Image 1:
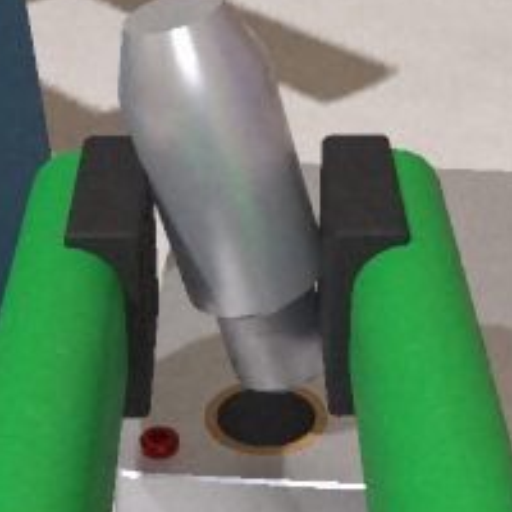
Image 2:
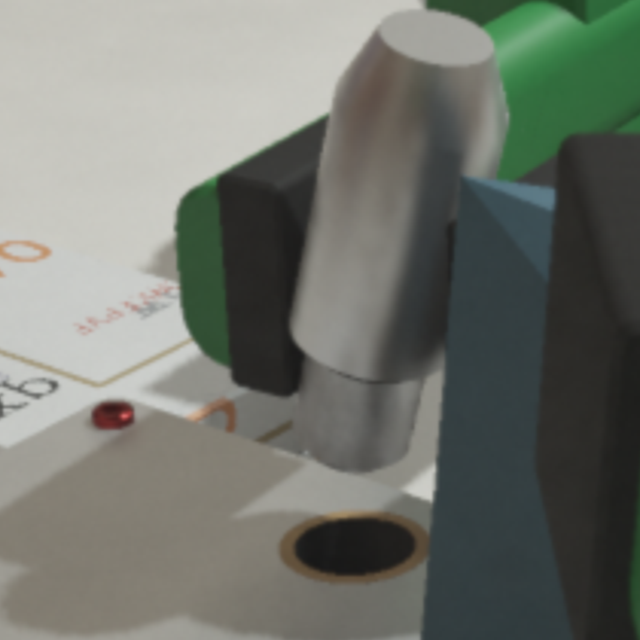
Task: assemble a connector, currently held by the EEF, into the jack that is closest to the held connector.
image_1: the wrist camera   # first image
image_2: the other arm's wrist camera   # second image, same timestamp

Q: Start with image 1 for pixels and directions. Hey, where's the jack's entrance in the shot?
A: [266, 416]
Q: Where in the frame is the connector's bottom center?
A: [287, 370]
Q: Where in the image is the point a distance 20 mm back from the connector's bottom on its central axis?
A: [242, 230]
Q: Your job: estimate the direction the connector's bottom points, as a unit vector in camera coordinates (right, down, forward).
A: [0.25, 0.82, 0.51]
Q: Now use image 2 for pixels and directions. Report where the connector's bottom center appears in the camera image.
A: [347, 448]
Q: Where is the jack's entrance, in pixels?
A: [354, 546]
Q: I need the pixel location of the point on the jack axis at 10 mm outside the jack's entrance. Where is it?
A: [350, 458]
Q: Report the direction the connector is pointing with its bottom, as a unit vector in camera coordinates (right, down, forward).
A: [-0.15, 0.81, 0.57]
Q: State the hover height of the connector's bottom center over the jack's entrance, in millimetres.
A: 9.1
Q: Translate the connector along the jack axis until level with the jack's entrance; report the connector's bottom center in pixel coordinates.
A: [351, 528]
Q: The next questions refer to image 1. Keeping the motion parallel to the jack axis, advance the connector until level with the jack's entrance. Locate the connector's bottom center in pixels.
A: [286, 431]
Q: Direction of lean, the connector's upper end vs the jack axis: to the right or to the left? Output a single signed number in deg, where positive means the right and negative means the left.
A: -15.2
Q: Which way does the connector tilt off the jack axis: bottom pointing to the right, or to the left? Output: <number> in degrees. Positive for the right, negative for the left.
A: 15.2
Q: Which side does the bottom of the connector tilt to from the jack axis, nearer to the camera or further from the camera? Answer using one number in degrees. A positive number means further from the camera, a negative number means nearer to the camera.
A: 0.4
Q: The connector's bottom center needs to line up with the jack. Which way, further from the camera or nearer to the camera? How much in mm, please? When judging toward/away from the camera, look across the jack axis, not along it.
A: 3.0 mm further
